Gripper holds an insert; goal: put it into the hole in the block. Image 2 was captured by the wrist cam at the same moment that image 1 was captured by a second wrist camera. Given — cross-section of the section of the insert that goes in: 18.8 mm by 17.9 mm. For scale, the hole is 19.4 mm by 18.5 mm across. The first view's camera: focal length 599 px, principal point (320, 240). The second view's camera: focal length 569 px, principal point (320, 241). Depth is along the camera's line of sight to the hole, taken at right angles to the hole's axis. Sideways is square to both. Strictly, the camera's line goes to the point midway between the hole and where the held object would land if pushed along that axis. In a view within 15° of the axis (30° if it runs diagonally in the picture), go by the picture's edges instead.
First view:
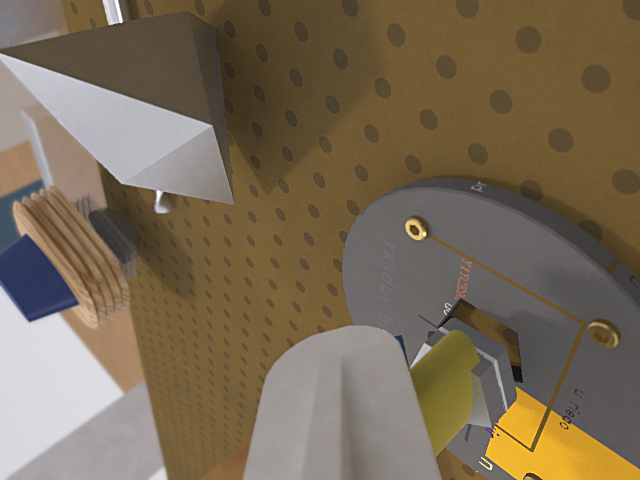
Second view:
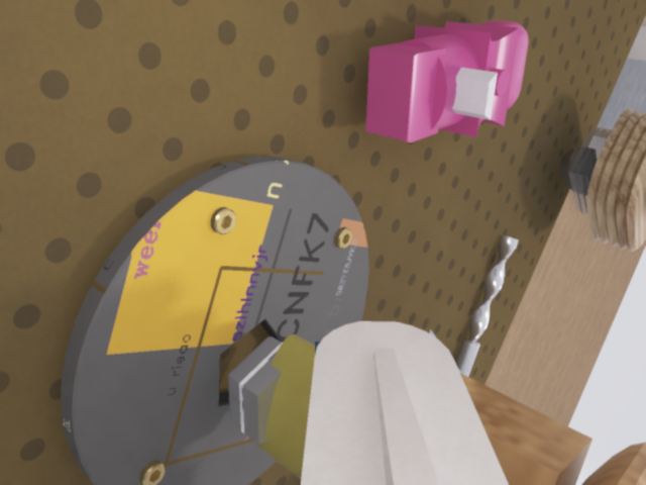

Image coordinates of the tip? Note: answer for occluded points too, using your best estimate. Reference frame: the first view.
(476, 359)
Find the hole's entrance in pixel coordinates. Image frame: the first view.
(480, 343)
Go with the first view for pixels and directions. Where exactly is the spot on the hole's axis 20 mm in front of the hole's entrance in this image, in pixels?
(417, 407)
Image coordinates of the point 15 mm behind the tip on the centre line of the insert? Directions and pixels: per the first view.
(427, 409)
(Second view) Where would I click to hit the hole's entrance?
(251, 365)
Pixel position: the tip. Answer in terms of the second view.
(258, 379)
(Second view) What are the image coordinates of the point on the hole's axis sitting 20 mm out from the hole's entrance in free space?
(321, 411)
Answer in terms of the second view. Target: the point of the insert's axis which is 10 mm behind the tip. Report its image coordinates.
(292, 402)
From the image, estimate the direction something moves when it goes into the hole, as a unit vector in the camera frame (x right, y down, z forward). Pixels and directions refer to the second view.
[-0.74, -0.31, 0.60]
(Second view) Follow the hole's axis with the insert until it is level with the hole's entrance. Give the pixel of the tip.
(244, 369)
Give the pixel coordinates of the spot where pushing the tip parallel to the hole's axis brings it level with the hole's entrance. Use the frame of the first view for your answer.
(489, 345)
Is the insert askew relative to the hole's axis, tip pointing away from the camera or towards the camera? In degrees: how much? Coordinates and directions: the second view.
0°
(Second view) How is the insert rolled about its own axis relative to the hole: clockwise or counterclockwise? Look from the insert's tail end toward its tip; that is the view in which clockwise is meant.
Counterclockwise
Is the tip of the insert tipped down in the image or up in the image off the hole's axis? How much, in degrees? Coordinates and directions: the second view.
Down, 1°
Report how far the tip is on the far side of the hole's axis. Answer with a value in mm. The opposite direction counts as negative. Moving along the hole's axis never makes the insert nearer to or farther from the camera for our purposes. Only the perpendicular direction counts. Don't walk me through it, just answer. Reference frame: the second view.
-1.3
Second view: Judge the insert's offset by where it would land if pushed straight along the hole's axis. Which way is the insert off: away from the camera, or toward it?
toward
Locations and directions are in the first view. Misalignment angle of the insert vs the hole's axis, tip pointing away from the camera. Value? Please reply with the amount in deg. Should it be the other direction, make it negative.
-1
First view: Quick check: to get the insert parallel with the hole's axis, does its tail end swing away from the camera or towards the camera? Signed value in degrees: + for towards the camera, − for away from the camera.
1
